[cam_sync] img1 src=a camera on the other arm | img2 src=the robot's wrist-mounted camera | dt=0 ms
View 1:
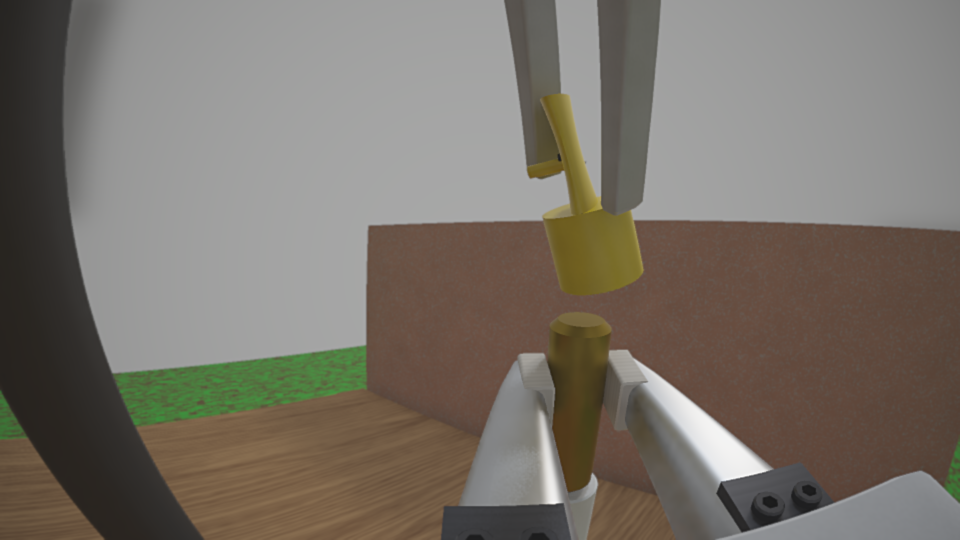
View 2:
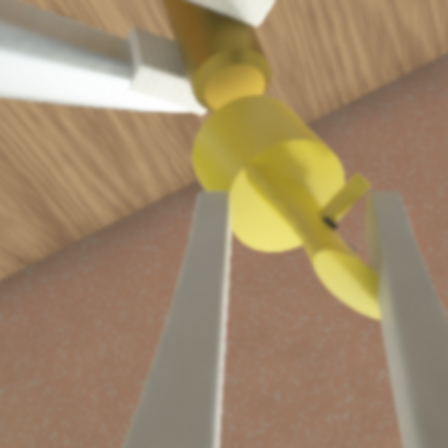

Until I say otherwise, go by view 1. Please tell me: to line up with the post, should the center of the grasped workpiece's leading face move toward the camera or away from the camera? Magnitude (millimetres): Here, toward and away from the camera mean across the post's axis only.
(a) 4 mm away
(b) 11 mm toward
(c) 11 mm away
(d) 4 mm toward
d

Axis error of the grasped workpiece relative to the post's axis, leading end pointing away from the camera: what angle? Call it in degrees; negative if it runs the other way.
6

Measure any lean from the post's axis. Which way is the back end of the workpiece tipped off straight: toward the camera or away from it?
The back end is tipped toward the camera.

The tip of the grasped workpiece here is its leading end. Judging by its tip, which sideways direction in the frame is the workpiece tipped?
Right

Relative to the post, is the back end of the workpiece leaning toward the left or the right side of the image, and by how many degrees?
Toward the left side, 16 degrees
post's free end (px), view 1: [581, 319]
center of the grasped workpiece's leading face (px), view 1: [601, 278]
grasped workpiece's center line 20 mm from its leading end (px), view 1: [583, 201]
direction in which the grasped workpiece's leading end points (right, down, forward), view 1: [0.28, 0.93, 0.23]
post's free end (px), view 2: [234, 89]
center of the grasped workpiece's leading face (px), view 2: [247, 148]
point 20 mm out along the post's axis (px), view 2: [263, 163]
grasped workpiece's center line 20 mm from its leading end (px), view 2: [289, 200]
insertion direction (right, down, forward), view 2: [-0.26, -0.73, 0.63]
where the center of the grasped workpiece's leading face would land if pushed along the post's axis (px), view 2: [234, 113]
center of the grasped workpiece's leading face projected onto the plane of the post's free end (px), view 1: [598, 315]
